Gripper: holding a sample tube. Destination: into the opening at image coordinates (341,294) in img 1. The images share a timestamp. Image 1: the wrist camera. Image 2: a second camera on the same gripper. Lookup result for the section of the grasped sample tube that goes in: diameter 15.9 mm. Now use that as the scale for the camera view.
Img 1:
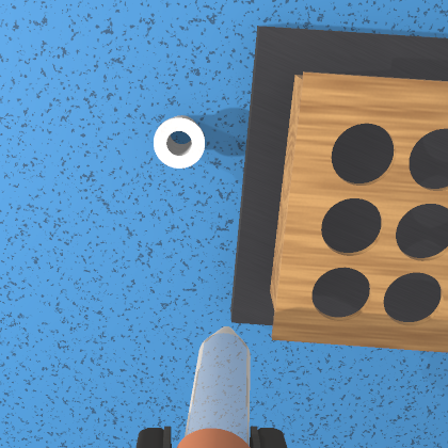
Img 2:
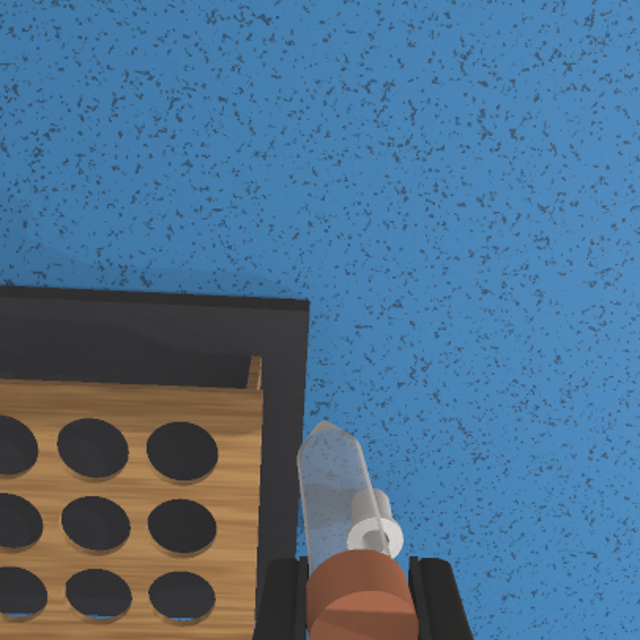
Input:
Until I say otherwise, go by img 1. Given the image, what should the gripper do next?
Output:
Swing the sample tube's back end 4° right, pivoting on its leading end. Shift the sample tube 40.0 mm right. Then guide it straight in.
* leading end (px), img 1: [226, 331]
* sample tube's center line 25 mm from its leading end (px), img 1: [222, 376]
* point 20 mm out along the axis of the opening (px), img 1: [356, 325]
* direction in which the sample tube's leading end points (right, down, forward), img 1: [0.11, -0.29, 0.95]
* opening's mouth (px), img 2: [181, 454]
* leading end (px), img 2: [323, 427]
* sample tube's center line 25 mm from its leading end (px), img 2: [335, 484]
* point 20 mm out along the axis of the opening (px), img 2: [168, 499]
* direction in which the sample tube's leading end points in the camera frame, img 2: [-0.11, -0.29, 0.95]
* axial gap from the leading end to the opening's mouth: 6.2 mm
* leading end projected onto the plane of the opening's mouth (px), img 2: [323, 415]
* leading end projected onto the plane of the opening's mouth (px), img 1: [226, 321]
